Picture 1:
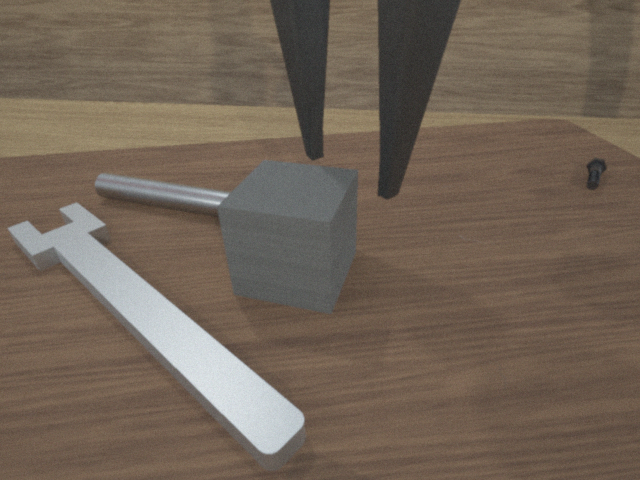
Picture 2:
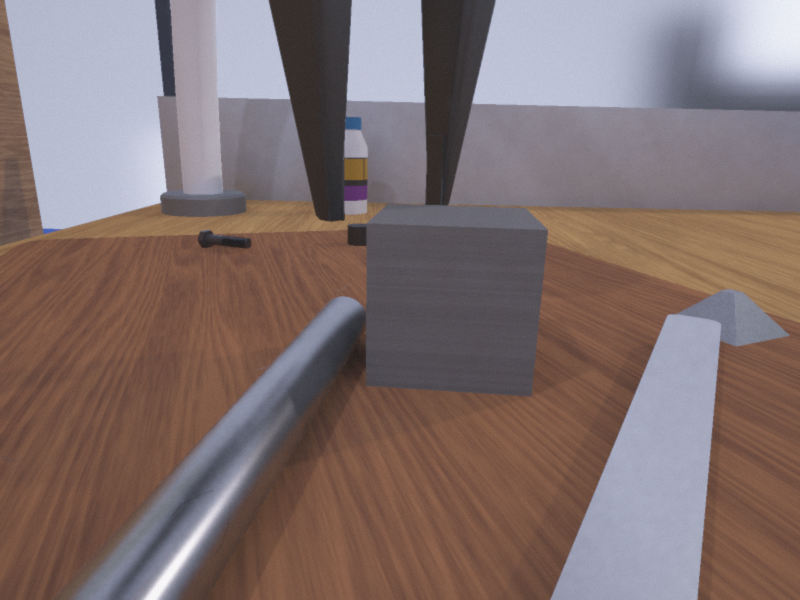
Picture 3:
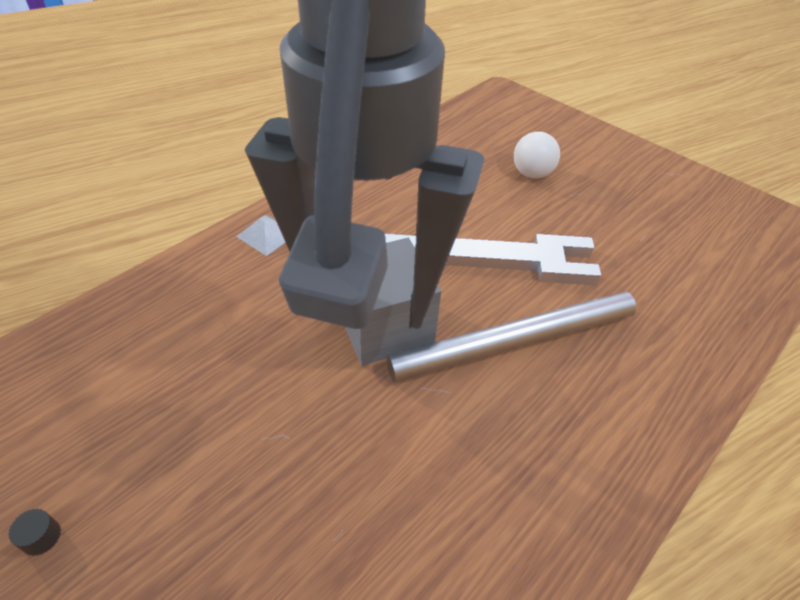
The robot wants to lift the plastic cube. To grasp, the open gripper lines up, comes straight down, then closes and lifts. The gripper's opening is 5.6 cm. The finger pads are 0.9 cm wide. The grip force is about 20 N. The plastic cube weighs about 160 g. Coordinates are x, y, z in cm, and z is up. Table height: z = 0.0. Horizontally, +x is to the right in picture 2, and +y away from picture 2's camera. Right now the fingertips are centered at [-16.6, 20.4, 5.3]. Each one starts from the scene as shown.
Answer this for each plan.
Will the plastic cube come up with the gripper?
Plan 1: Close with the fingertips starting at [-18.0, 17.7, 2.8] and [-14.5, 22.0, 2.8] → No
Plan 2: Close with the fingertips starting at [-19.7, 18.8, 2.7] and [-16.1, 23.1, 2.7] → No
